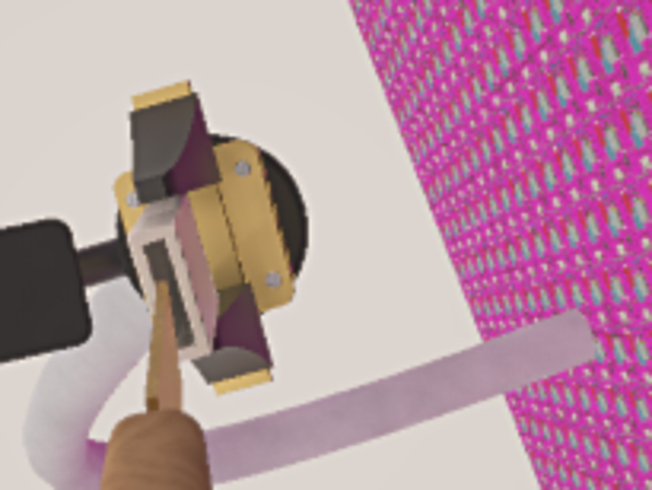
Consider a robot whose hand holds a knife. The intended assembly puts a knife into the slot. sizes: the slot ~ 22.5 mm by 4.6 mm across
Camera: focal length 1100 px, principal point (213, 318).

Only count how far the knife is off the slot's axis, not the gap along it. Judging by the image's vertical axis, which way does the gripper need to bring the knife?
Up
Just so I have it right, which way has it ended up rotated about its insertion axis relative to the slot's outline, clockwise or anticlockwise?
Clockwise
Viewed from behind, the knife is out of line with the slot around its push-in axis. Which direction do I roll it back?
Counterclockwise
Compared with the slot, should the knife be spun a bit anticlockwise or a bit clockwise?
anticlockwise
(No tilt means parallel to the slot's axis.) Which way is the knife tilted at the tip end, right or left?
Left
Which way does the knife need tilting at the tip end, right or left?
Right
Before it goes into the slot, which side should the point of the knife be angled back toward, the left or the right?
It should be angled back toward the right.
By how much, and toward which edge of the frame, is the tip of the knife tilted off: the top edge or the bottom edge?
2° toward the top edge
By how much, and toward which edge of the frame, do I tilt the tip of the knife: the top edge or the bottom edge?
2° toward the bottom edge
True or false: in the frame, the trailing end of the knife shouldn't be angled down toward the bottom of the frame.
True
